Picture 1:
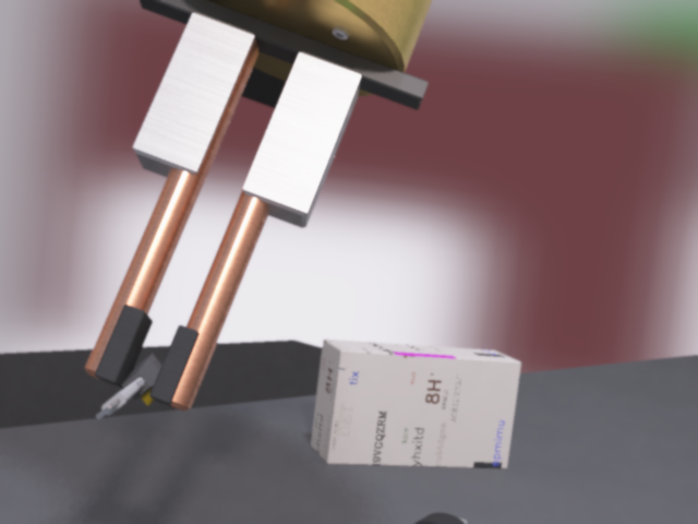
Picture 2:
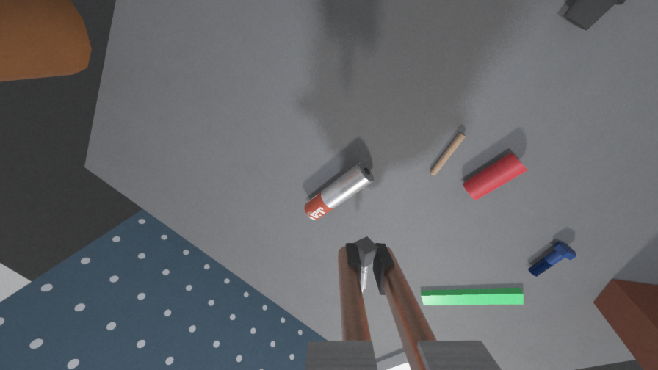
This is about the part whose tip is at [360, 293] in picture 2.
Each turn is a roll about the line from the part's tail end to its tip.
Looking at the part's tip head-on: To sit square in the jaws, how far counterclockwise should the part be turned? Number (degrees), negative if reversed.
31

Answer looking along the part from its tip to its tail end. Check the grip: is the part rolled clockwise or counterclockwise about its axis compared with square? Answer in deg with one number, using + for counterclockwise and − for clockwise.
-31
